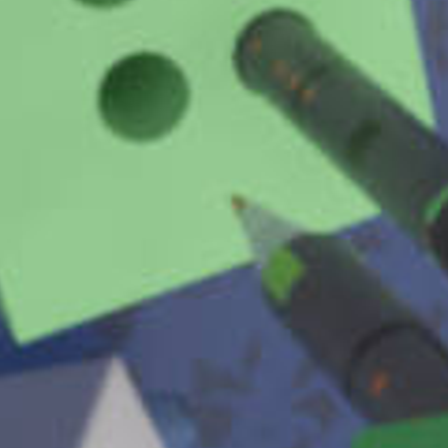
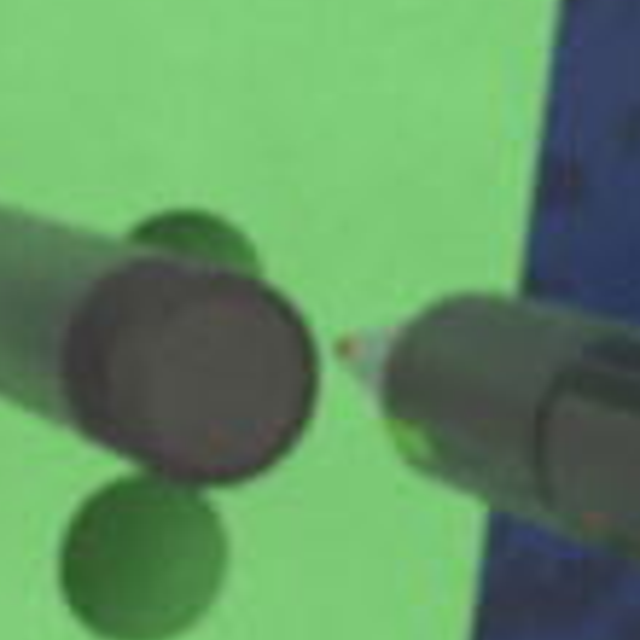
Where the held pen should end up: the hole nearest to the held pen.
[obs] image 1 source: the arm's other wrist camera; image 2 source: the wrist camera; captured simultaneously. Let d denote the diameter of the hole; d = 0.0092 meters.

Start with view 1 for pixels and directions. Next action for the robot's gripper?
It's lined up and straight, so push it straight in.
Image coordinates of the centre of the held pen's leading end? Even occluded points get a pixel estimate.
(234,197)
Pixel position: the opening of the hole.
(143,97)
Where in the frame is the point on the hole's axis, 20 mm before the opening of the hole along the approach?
(212,172)
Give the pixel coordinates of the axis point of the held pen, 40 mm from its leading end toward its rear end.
(422,400)
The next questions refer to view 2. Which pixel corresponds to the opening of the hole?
(182,296)
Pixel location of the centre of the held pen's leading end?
(341,347)
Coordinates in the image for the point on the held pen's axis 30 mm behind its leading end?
(582,423)
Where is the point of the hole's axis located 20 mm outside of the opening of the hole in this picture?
(298,333)
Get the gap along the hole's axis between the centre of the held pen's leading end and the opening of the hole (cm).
2.62 cm
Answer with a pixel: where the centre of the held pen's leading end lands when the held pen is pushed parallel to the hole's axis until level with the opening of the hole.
(185,296)
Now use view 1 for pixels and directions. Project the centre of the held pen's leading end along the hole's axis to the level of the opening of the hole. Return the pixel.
(142,97)
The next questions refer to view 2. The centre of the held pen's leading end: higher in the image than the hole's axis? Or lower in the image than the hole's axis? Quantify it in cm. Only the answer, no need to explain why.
0.00 cm
